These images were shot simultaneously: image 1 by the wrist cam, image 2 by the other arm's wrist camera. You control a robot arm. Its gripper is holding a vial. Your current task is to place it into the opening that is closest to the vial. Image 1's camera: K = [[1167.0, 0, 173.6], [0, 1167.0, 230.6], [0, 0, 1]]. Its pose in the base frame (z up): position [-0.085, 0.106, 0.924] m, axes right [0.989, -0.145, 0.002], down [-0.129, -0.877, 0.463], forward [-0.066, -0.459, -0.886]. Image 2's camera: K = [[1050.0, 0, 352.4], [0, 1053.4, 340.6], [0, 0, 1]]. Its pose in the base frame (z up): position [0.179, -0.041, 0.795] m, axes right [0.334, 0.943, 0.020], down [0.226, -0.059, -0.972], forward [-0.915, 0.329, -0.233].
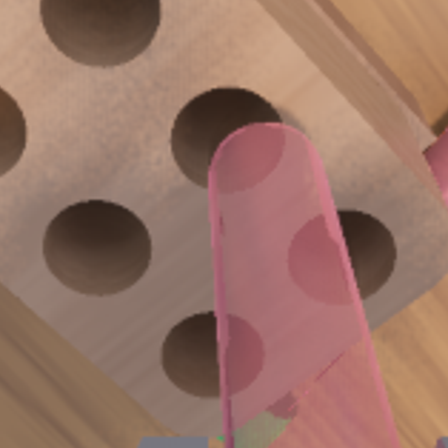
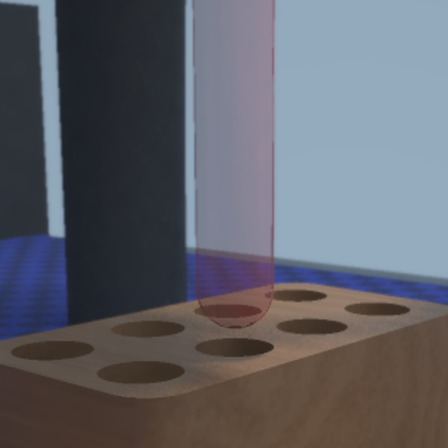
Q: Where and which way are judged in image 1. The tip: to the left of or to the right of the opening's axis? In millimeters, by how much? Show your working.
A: Tip at (262, 157), opening at (227, 140)
Gap along the axis ≈ 6.7 mm
Pushed straight in, it lands at (260, 142)
Its miss has a component of 31.9 px to the right
Scale that way ≈ 5.5 px/mm
Offset = 31.9 / 5.5 = 5.8 mm
Answer: 5.8 mm right
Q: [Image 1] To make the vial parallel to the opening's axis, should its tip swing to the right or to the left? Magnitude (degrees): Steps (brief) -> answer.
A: Tip at (262, 157)
50 mm back along its center line: (286, 302)
If it were straight, that would be at (287, 303)
The difference has a component of 0.4 px to the left
At about 7.21 px/mm, that's 0.4 / 7.21 = 0.1 mm
Its back end leans asin(0.1 / 50) = 0° that way
Answer: 0 deg
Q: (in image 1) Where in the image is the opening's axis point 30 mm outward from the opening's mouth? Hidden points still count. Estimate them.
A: (235, 214)
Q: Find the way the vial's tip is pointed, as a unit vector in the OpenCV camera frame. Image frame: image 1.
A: [0.00, -0.46, 0.89]
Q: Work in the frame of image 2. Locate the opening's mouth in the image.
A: (234, 347)
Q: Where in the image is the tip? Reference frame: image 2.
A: (235, 327)
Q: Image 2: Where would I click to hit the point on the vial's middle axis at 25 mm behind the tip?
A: (234, 231)
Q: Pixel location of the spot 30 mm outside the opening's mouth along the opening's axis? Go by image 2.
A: (233, 234)
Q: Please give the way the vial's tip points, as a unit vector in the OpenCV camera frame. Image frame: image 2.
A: [-0.02, 0.97, 0.23]
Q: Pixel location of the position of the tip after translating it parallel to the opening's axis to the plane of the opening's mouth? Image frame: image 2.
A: (235, 352)
